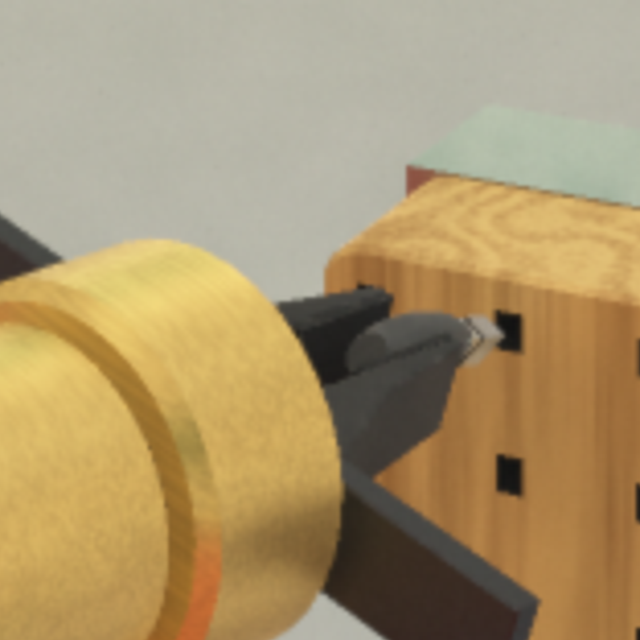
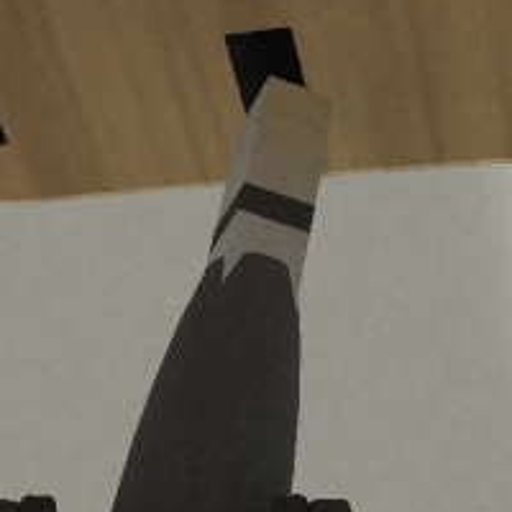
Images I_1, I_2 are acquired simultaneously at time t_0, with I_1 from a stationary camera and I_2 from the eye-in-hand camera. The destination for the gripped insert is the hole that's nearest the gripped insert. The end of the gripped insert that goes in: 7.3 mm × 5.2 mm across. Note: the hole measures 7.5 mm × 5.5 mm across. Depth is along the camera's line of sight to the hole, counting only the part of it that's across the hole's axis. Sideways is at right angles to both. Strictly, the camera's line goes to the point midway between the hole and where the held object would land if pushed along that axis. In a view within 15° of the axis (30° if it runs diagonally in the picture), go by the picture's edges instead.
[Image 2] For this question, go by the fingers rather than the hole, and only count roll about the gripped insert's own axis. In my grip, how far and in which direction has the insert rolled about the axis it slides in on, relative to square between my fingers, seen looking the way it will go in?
17° clockwise
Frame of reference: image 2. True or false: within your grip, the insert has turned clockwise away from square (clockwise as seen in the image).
True
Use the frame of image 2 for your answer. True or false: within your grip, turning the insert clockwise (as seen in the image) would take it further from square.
True
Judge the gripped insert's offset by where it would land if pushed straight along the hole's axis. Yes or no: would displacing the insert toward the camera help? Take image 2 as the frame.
No
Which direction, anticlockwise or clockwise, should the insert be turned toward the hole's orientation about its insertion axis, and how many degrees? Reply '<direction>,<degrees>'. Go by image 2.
anticlockwise,36
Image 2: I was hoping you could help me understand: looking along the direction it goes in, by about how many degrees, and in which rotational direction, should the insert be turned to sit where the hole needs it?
36° counterclockwise
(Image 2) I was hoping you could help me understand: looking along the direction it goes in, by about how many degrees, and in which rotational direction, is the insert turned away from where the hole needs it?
36° clockwise
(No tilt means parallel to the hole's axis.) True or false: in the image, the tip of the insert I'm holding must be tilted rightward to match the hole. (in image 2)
True
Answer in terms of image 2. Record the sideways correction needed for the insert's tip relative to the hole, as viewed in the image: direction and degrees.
Right, 7°
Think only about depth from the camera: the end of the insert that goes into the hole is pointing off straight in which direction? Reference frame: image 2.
Toward the camera
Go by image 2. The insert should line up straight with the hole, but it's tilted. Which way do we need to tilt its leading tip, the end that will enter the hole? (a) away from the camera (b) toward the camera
a
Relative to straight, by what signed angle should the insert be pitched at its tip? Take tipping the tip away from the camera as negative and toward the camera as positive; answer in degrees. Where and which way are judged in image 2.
-19°
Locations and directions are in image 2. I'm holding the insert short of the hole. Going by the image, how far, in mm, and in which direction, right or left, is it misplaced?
2.4 mm, right
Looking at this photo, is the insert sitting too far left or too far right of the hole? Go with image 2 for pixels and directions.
It's sitting too far right.
